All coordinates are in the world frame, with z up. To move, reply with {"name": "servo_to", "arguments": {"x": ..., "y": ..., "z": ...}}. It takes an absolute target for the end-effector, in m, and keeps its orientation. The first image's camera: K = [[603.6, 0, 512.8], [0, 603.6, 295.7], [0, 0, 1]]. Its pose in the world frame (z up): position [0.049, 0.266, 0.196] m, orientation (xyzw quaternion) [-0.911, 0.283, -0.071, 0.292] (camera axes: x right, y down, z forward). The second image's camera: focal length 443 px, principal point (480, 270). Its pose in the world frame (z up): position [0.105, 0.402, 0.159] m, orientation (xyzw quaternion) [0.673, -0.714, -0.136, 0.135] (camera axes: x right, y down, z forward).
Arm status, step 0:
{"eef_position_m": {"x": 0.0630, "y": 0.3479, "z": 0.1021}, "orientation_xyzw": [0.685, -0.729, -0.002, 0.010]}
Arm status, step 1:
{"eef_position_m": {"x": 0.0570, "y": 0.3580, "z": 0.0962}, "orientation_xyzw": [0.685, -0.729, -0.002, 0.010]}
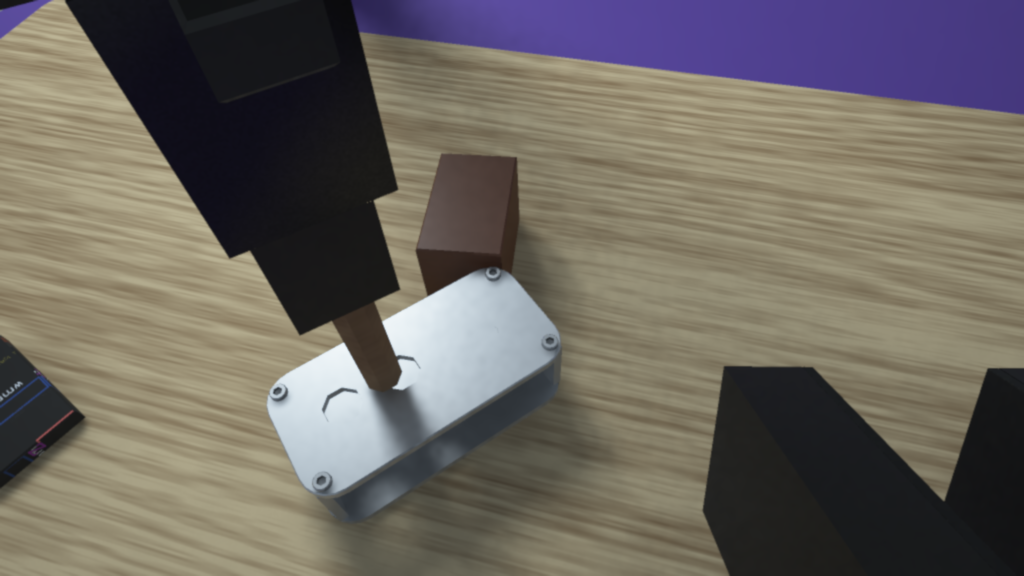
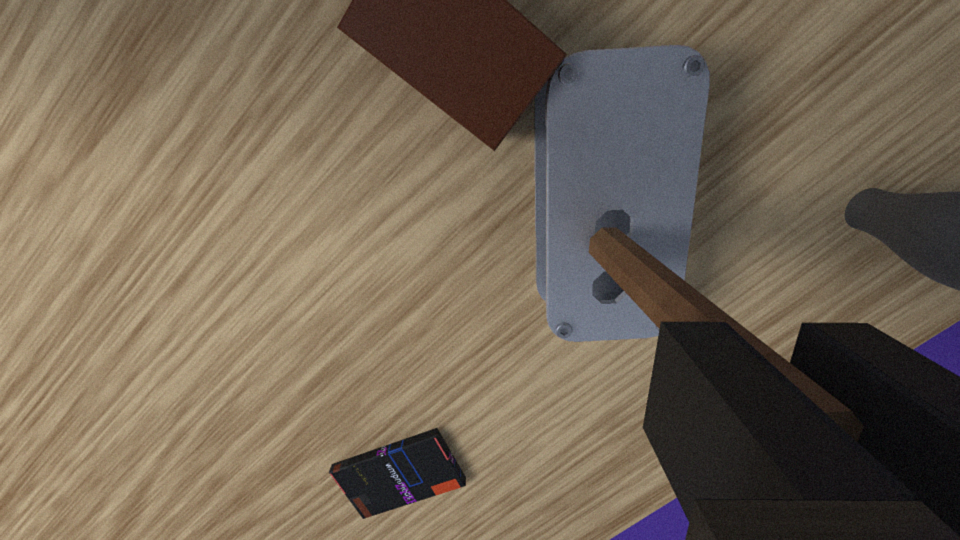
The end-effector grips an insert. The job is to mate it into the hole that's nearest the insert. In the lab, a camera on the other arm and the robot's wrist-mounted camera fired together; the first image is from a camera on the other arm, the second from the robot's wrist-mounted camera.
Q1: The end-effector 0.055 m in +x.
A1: {"name": "servo_to", "arguments": {"x": 0.1120, "y": 0.3580, "z": 0.0962}}
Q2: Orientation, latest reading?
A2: [0.685, -0.729, -0.002, 0.010]
